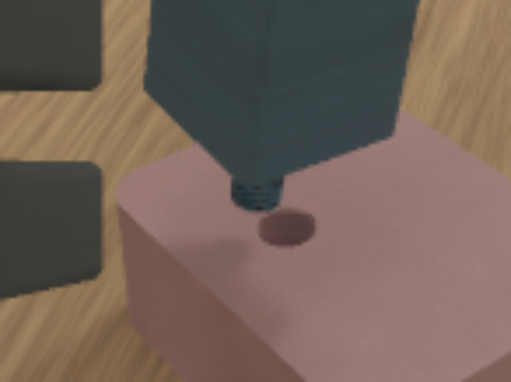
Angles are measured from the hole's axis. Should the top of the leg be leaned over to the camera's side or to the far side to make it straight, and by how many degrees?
To the far side, 2 degrees.
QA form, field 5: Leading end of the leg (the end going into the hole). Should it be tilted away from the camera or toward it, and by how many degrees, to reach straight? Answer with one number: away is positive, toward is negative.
-2°
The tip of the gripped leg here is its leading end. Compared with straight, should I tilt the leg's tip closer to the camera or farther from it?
Closer to the camera.
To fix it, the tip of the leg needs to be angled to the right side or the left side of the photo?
It needs to be angled to the right side.
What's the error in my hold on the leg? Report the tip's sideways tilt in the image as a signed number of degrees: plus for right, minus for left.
-8°
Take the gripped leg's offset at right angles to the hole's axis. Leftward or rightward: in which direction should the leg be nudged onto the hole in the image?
Rightward
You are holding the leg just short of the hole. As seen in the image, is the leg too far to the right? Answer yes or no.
No
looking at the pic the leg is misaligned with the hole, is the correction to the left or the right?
to the right
